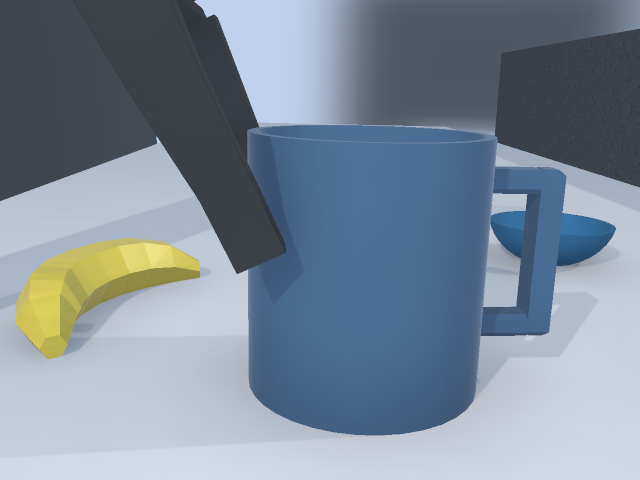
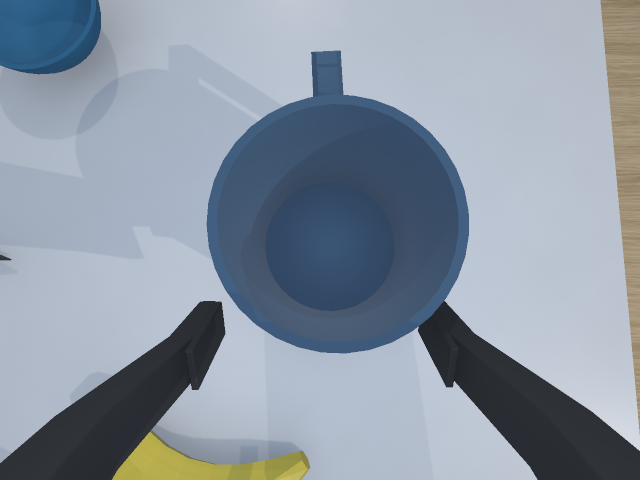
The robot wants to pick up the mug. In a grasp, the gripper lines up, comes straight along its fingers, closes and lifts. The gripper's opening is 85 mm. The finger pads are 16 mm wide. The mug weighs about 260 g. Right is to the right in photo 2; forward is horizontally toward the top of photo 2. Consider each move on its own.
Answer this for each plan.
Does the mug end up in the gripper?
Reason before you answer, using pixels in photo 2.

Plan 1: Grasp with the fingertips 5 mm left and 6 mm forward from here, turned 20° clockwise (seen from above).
Open fingertips: [220, 270] and [403, 336]
Their height above the table: 58 mm
Way in: clear.
The fingers overlap it by 37 mm from their tips.
They meet a corner or a slope.
That's too steep for friction to hold.
Answer: No.

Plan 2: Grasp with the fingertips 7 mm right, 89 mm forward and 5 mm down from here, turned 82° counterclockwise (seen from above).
Open fingertips: [324, 214] and [346, 48]
Their height above the table: 53 mm
Way in: clear.
The fingers overlap it by 49 mm from their tips.
Width at the pads: 33 mm
Once gripped, the pads press on it about 10° from head-on.
Weight: about 260 g
Center of mass: [331, 226]
The pads can hold that.
Answer: Yes.

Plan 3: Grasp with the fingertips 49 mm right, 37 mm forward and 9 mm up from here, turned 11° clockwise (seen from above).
Open fingertips: [339, 210] and [540, 247]
Their height above the table: 67 mm
Way in: clear.
The fingers overlap it by 33 mm from their tips.
Width at the pads: 5 mm
Once gripped, the pads press on it about 5° from head-on.
Weight: about 260 g
Center of mass: [331, 226]
The pads can hold that.
Answer: Yes.
